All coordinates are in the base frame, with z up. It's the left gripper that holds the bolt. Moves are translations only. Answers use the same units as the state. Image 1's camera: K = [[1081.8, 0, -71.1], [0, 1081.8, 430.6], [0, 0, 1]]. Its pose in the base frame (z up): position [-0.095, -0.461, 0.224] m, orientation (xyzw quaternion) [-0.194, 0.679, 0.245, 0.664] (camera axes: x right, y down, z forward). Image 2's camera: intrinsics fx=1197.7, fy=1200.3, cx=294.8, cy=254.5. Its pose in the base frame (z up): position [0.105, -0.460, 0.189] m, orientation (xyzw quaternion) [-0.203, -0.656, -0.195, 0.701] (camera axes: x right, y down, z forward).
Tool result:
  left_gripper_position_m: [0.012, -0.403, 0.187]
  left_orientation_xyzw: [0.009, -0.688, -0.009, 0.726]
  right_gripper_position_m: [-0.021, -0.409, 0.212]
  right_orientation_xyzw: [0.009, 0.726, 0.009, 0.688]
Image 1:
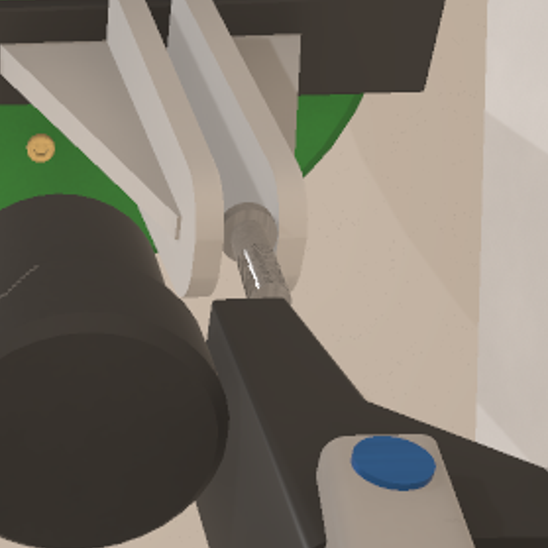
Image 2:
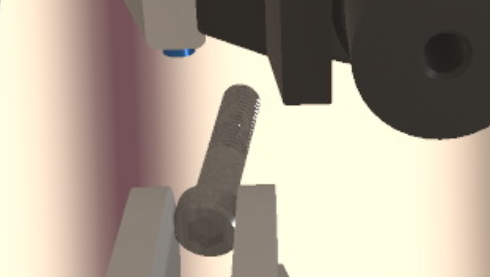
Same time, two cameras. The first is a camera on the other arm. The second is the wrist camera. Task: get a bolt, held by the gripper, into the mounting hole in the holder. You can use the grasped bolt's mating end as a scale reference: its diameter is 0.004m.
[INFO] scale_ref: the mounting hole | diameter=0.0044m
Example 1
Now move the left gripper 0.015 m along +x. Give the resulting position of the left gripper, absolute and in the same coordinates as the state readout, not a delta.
[0.027, -0.403, 0.187]

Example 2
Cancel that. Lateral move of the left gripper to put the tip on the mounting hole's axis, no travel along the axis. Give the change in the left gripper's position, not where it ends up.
[0.001, -0.004, 0.021]

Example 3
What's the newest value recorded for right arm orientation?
[0.009, 0.726, 0.009, 0.688]
